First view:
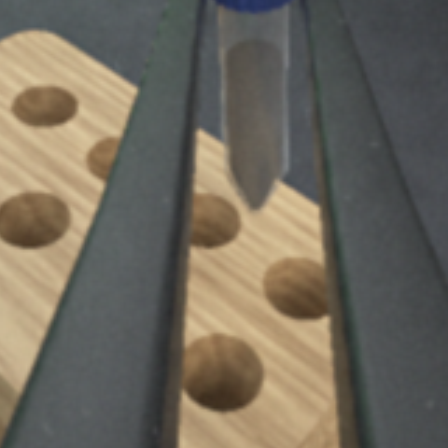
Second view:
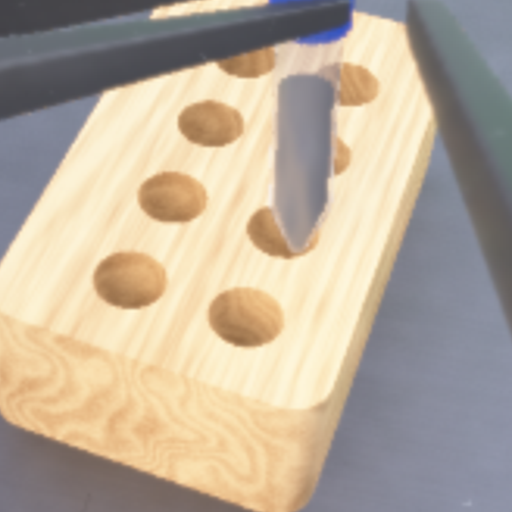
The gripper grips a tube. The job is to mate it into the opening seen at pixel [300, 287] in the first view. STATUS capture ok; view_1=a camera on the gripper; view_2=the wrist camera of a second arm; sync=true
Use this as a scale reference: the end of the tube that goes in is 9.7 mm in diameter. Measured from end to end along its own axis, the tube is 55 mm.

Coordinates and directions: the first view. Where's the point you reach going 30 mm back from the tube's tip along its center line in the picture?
(254, 58)
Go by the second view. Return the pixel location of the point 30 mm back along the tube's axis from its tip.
(306, 90)
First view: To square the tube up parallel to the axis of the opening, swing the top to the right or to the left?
Right
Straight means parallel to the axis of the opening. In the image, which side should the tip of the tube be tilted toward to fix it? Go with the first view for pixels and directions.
Left
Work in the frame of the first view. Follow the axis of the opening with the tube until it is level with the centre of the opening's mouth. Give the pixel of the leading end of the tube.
(252, 228)
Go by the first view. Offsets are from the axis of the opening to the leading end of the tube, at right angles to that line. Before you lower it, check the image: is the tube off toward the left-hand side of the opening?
Yes
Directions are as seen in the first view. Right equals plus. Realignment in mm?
9.7 mm
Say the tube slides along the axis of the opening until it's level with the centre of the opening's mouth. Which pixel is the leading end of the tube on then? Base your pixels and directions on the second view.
(294, 266)
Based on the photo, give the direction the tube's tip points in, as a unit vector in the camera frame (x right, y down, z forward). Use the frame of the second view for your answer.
[0.02, 0.84, 0.55]
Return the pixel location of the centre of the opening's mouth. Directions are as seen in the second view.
(246, 316)
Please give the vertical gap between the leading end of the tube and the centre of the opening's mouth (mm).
4.4 mm
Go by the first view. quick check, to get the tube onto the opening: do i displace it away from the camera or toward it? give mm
toward the camera, 9.2 mm
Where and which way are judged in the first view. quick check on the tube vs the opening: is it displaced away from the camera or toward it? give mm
away from the camera, 9.2 mm
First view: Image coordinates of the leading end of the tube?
(256, 209)
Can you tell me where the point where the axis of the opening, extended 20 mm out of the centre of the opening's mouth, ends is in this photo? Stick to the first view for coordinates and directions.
(325, 194)
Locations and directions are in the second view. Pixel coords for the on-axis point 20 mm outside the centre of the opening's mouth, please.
(256, 229)
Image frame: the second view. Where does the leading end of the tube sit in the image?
(297, 248)
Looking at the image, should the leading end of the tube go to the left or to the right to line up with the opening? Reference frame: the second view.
Left
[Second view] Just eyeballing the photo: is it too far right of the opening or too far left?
It's too far right.
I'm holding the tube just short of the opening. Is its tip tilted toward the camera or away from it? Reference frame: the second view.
Toward the camera.
